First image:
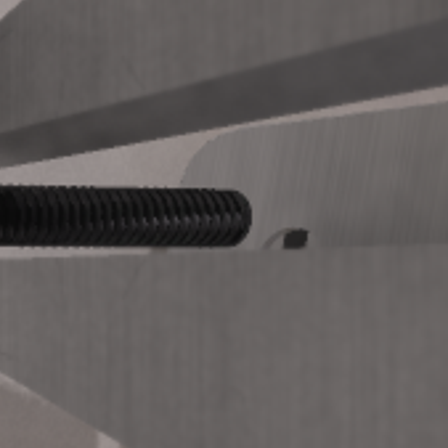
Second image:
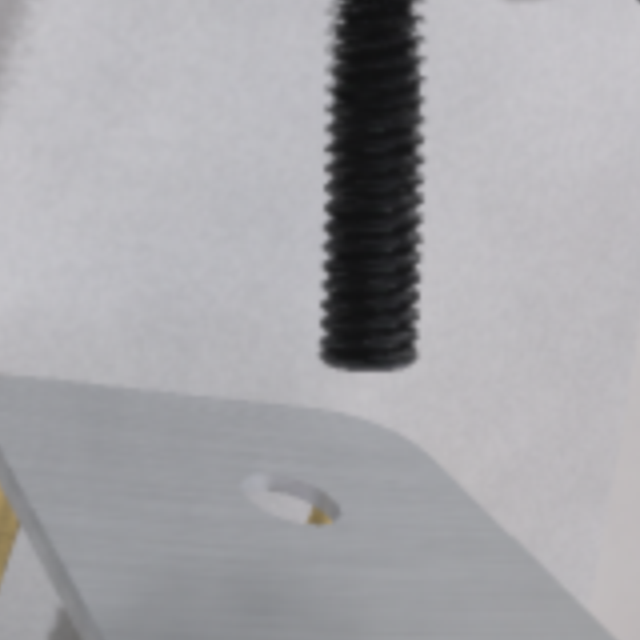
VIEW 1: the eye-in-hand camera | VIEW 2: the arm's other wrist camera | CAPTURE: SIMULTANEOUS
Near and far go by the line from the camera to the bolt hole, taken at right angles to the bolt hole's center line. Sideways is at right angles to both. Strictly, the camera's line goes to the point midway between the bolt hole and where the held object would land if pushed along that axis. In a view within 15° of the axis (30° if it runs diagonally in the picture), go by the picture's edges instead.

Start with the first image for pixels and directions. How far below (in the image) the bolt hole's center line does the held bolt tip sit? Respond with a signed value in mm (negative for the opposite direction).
-2.2
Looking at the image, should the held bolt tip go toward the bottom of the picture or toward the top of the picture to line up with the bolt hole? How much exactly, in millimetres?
Down, 2.2 mm
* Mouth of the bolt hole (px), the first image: (288,256)
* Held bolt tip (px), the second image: (367,360)
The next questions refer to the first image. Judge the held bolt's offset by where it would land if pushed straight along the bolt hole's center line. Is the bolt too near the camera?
No
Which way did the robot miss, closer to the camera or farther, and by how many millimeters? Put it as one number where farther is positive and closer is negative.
+0.9 mm
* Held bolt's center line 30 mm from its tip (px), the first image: (23,216)
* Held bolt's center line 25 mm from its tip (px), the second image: (375,34)
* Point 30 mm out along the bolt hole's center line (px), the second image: (415,139)
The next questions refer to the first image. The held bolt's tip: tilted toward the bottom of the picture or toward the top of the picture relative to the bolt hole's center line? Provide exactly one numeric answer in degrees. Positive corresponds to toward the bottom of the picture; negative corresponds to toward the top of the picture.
-15
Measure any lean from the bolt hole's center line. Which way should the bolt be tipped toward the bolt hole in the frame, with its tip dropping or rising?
dropping
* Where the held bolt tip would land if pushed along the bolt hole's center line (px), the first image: (290,240)
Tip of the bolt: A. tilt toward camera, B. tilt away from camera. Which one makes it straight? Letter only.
B
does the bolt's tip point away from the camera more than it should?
no
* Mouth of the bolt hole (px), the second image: (291,498)
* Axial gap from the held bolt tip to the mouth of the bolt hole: 12.3 mm
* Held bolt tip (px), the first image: (229,218)
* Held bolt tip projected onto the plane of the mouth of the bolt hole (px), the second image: (316,500)
